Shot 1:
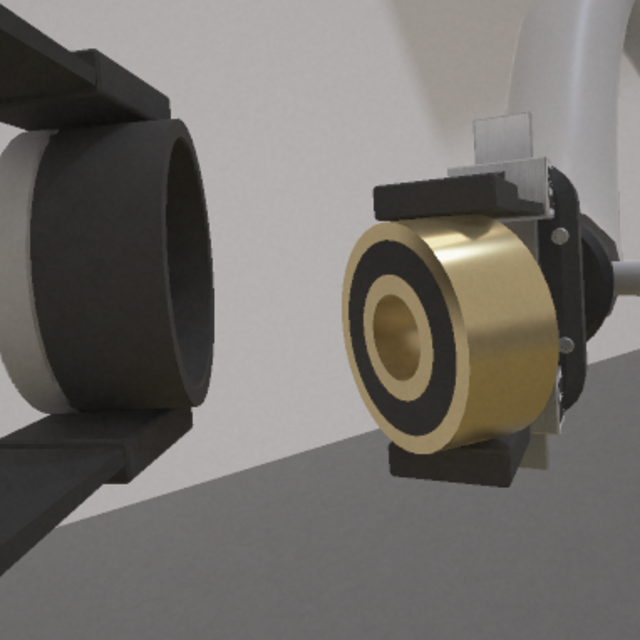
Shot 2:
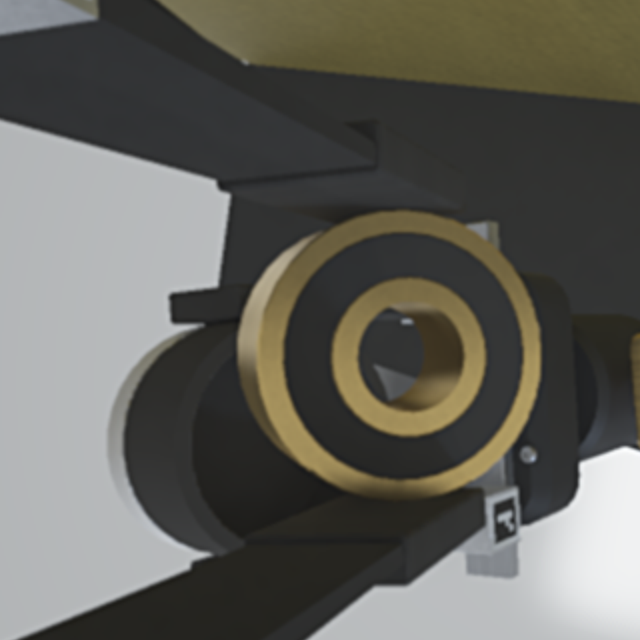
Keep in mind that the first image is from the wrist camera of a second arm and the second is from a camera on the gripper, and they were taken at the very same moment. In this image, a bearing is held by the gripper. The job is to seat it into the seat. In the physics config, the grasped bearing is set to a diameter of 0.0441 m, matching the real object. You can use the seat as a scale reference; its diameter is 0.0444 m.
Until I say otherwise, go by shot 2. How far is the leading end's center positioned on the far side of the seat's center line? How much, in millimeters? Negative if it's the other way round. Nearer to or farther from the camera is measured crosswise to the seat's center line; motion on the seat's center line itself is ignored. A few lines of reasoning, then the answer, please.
Shot 2: leading end at (376, 353), seat at (297, 439)
Shot 1: leading end at (395, 337), seat at (193, 263)
Let g be the gap along the axis, d the offset away from shot 2's camera, and s the offset downward in shot 2
s ≈ -15.9 mm
In shot 2 it looks 11.8 mm out along the axis: 0.57 g + 0.82 d + 0.07 s = 11.8
In shot 1 it looks 37.3 mm out along the axis: 0.99 g - 0.17 d + 0.01 s = 37.3
Solving: g = 36.2 mm, d = -9.4 mm
Answer: -9.4

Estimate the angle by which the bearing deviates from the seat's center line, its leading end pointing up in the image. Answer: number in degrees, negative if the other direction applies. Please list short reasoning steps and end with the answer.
Leading end at (376, 353)
10 mm back along its center line: (395, 355)
If it were straight, that would be at (417, 351)
The difference has a component of 5.0 px down in the image
At about 6.17 px/mm, that's 5.0 / 6.17 = 0.8 mm
Its rear end leans asin(0.8 / 10) = 5° that way, so its leading end points up in the image
Answer: 5

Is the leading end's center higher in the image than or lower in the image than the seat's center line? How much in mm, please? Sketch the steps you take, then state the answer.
Leading end at (376, 353), seat at (297, 439)
Gap along the axis ≈ 36.4 mm
Pushed straight in, it lands at (255, 361)
Its miss has a component of 78.7 px up in the image
Scale that way ≈ 4.94 px/mm
Offset = 78.7 / 4.94 = 15.9 mm
Answer: 15.9 mm higher

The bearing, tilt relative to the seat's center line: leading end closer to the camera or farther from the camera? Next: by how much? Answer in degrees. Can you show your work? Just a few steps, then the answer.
Leading end at (376, 353)
10 mm back along its center line: (395, 355)
If it were straight, that would be at (417, 351)
The difference has a component of 18.6 px closer to the camera
At about 4.72 px/mm, that's 18.6 / 4.72 = 3.9 mm
Its rear end leans asin(3.9 / 10) = 23° that way, so its leading end points farther from the camera
Answer: 23° farther

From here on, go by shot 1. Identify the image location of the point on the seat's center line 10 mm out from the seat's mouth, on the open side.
(248, 259)

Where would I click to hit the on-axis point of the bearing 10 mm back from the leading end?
(439, 329)

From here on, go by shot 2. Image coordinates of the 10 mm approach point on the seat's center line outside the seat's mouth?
(327, 440)

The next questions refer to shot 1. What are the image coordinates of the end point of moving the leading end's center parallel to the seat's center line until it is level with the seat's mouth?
(206, 348)

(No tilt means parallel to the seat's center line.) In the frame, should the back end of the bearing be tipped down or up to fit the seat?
down

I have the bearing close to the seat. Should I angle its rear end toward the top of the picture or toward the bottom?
Bottom
